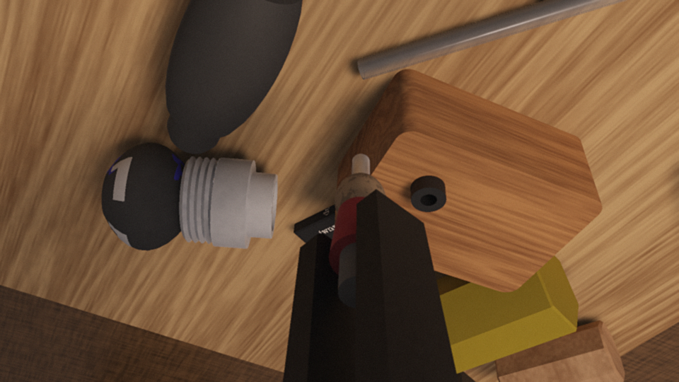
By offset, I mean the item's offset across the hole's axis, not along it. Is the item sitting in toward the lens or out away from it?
in
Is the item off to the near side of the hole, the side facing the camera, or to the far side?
near
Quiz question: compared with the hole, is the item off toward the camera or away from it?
Toward it
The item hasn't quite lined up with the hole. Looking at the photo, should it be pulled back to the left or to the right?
It should be pulled back to the right.
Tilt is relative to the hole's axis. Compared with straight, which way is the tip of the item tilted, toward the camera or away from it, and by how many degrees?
Away from the camera, 13°
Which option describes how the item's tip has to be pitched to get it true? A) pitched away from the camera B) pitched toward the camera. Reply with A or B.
B
